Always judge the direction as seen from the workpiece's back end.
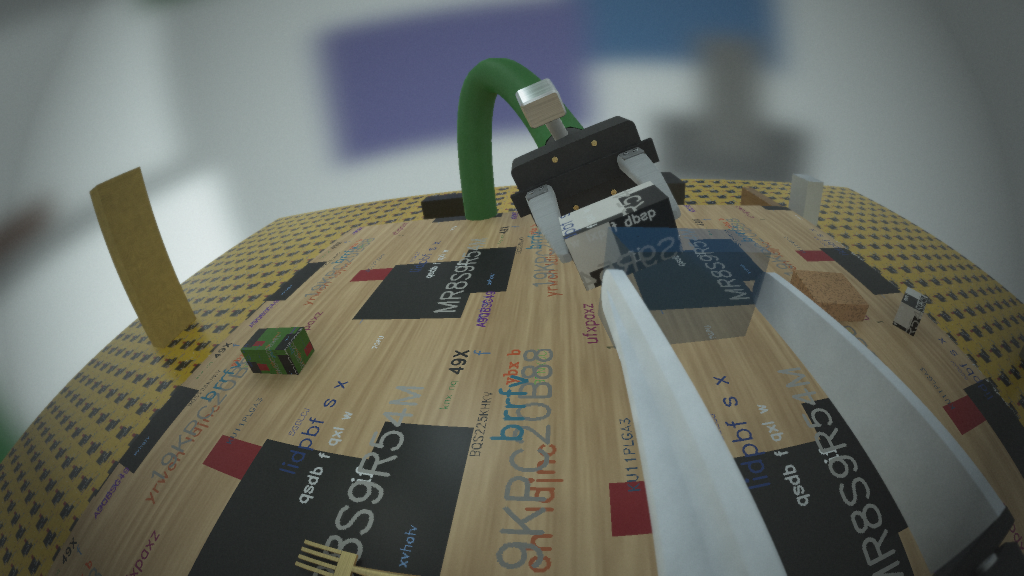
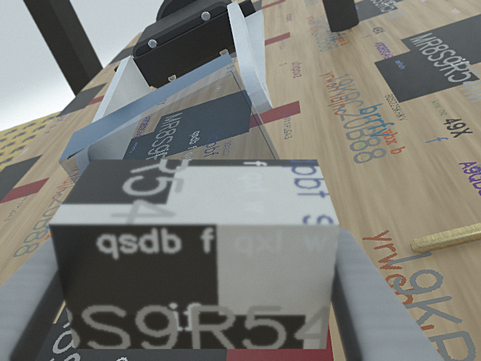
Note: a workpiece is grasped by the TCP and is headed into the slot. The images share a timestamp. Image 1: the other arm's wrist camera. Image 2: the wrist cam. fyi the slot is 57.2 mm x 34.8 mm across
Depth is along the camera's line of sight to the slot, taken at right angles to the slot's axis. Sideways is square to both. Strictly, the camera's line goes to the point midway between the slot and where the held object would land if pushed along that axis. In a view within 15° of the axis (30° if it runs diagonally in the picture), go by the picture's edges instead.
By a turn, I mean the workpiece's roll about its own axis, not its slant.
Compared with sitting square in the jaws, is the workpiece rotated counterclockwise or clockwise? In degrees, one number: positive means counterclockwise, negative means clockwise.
0.0
